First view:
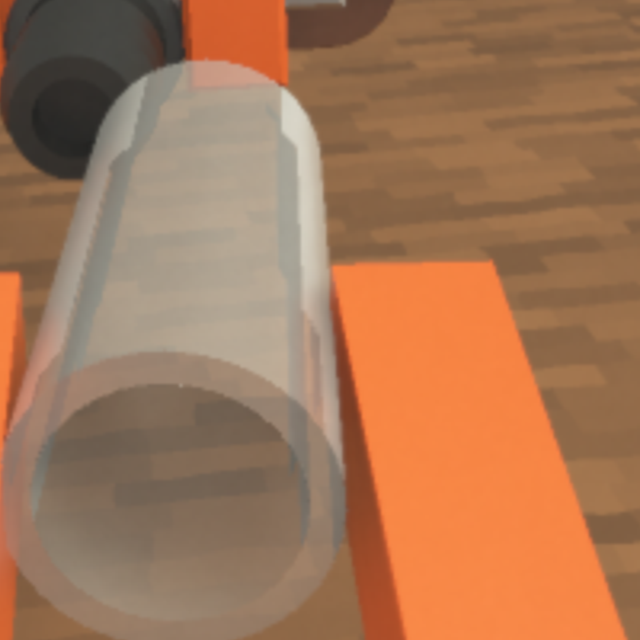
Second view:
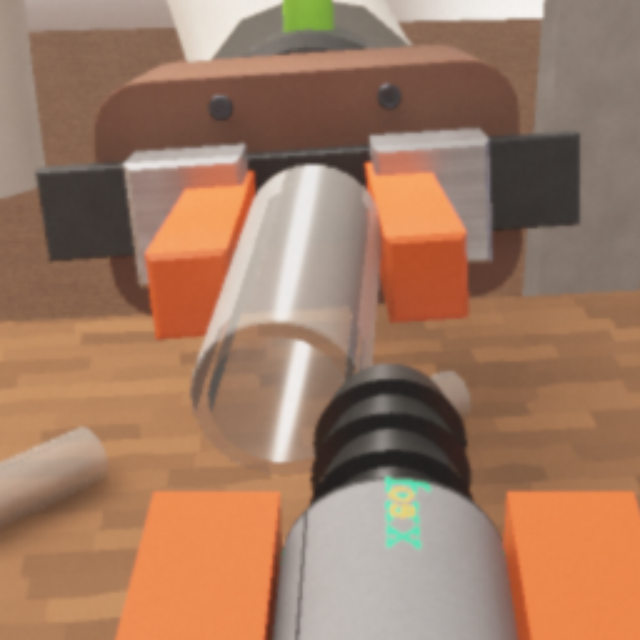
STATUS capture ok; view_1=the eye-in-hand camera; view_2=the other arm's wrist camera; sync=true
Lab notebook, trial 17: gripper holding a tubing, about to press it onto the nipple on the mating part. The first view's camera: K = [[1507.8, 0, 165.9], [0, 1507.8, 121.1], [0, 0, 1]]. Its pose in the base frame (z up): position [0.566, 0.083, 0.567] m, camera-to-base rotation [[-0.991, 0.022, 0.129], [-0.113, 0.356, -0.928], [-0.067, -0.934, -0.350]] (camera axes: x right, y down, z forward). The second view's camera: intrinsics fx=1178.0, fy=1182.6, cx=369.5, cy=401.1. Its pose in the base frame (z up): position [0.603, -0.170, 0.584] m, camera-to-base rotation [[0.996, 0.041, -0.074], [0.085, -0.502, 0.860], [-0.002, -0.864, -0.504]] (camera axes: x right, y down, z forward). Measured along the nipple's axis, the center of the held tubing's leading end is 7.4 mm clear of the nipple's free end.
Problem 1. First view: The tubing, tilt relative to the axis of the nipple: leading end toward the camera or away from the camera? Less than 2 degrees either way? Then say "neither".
Toward

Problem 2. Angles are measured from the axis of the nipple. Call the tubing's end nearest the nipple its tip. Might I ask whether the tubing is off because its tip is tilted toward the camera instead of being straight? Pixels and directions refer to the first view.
Yes

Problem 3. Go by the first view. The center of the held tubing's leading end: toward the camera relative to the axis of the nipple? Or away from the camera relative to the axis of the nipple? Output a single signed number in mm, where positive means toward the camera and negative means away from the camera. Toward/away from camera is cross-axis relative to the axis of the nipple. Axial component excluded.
-0.3

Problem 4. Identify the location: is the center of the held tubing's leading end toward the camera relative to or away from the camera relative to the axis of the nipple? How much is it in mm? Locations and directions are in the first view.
Away, 0.3 mm

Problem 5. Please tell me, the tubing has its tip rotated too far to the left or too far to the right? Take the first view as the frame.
Too far to the right.

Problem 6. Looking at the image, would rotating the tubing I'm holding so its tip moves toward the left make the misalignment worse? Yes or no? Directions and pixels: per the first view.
No
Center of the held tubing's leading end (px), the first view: [207, 166]
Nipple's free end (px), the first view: [73, 119]
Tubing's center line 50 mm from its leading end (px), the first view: [173, 466]
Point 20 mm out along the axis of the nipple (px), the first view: [53, 192]
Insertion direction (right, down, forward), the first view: [0.03, -0.32, 0.95]
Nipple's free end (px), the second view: [389, 413]
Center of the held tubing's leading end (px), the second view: [279, 401]
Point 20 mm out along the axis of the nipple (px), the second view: [387, 328]
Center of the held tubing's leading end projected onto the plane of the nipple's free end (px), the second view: [275, 436]
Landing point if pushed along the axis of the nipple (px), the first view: [207, 141]

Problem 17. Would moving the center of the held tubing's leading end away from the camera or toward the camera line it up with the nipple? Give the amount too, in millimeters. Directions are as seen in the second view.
Toward, 3.9 mm

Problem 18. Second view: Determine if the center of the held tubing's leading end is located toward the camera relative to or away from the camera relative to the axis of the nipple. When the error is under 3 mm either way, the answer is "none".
Away

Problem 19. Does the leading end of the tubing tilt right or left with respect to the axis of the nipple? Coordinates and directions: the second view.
Left

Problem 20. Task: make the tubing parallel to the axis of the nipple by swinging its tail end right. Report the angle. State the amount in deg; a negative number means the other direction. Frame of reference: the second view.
-2.4
